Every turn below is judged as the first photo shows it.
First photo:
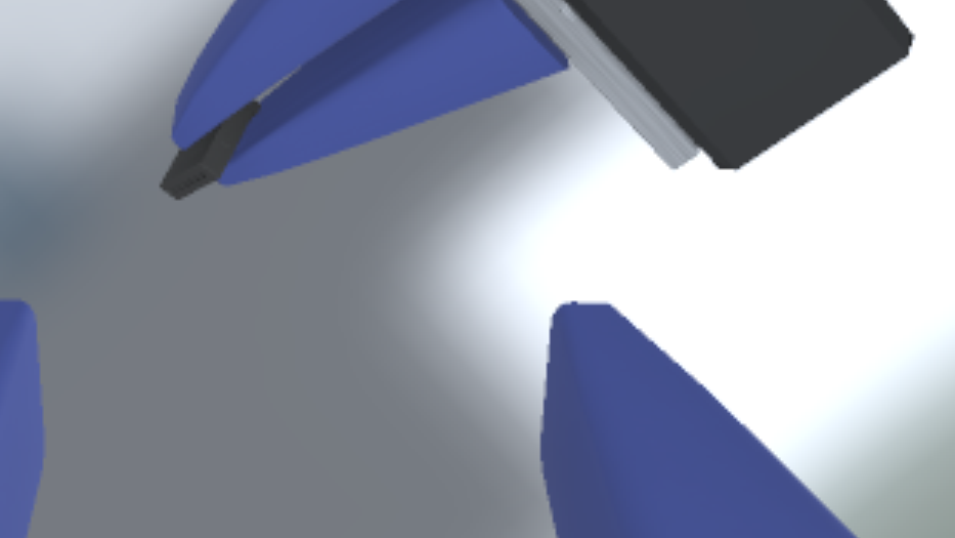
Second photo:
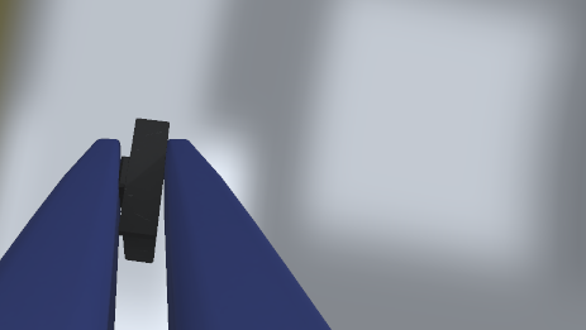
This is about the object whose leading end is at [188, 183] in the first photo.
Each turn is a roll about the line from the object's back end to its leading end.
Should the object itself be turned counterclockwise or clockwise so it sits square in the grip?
clockwise

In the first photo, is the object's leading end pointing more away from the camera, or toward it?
toward

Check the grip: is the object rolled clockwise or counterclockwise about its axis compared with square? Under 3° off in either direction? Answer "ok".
counterclockwise
